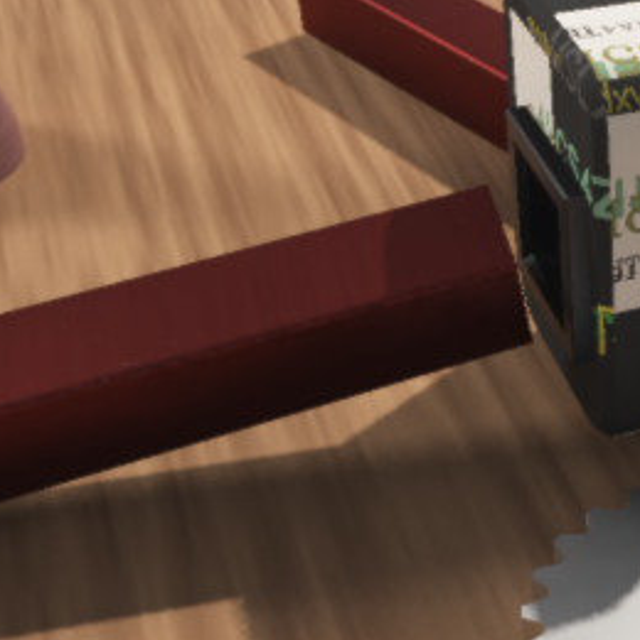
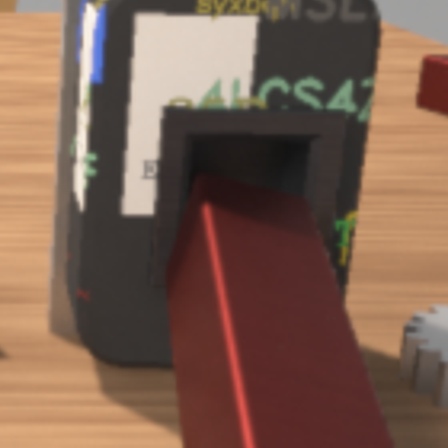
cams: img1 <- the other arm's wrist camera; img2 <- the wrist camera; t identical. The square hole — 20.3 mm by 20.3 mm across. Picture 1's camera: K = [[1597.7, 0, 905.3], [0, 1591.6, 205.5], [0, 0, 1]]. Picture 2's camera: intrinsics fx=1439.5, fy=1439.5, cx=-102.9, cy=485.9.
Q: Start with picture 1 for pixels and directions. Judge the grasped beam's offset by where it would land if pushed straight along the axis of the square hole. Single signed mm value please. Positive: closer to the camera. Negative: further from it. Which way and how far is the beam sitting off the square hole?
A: -4.9
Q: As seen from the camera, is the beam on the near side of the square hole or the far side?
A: far
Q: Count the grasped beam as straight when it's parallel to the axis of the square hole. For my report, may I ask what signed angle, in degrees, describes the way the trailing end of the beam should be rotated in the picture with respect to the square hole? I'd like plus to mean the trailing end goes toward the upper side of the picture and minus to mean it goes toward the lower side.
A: +4.1°
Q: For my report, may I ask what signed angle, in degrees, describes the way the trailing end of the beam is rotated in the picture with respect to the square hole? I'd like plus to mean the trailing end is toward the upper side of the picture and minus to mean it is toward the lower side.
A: -4.1°
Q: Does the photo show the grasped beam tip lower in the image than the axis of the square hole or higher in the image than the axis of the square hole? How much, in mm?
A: lower, 3.5 mm
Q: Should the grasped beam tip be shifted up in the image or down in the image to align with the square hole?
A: up
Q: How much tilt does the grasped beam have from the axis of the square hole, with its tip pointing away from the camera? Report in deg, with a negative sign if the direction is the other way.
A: -8.0
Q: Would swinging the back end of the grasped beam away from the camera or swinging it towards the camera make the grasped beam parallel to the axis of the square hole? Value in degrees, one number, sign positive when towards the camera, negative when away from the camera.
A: +8.0
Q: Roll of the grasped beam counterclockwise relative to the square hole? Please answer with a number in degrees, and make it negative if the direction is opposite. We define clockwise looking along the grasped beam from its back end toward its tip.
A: -12.0
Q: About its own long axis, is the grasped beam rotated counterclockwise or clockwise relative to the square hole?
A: clockwise
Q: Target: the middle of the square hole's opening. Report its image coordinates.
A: (538, 235)
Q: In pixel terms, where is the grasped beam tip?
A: (510, 263)
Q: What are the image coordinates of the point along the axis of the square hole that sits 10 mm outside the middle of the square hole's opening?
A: (476, 248)
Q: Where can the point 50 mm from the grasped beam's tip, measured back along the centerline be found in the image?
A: (186, 355)
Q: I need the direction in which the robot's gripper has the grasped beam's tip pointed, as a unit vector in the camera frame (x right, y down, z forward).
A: [0.91, -0.27, 0.30]
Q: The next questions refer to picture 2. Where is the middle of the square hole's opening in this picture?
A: (247, 201)
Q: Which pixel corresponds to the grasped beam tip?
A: (235, 239)
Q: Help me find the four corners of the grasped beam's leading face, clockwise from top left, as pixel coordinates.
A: (197, 171), (312, 199), (272, 304), (162, 277)
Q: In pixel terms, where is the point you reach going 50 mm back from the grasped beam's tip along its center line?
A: (264, 370)
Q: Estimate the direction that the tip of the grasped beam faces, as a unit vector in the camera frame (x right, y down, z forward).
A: [0.12, -0.52, 0.85]
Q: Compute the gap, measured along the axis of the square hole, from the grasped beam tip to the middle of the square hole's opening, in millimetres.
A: 4.3 mm
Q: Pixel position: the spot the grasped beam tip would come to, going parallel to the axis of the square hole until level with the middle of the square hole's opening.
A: (231, 233)
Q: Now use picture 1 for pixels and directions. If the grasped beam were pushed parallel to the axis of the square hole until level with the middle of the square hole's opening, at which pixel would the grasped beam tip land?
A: (536, 258)
